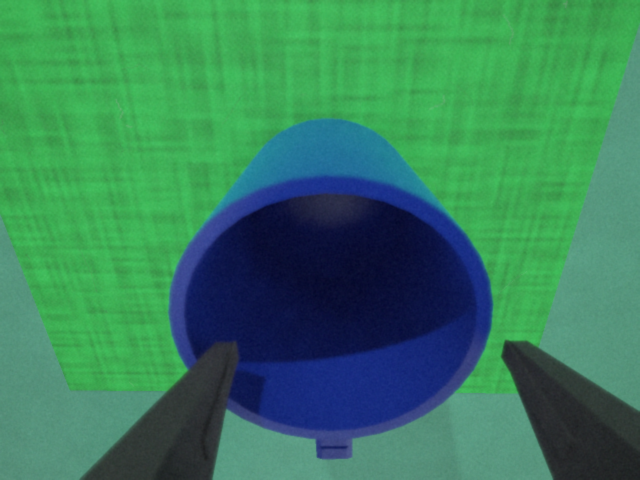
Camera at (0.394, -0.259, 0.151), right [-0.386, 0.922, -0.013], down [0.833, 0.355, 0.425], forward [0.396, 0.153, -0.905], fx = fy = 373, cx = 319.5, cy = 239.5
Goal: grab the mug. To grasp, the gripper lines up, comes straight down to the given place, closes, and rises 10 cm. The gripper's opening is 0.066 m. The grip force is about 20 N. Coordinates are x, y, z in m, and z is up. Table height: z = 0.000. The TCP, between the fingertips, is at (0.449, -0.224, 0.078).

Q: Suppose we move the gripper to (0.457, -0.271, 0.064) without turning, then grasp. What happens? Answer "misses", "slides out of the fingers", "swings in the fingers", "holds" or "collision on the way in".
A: holds

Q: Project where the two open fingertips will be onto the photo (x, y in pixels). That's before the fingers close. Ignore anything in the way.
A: (75, 281) and (314, 278)

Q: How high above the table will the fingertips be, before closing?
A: 0.064 m

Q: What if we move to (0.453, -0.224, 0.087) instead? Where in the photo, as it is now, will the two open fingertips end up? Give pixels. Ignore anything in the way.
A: (224, 387) and (510, 386)

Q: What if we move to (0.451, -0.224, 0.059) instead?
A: (248, 311) and (470, 309)

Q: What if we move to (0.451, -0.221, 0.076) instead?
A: (247, 353) and (505, 351)

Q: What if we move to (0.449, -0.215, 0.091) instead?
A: (263, 402) and (560, 401)

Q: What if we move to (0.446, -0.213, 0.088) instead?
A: (277, 384) and (568, 382)

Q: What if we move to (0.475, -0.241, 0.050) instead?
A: (184, 333) and (378, 331)

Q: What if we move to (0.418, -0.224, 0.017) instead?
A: (297, 172) and (479, 169)
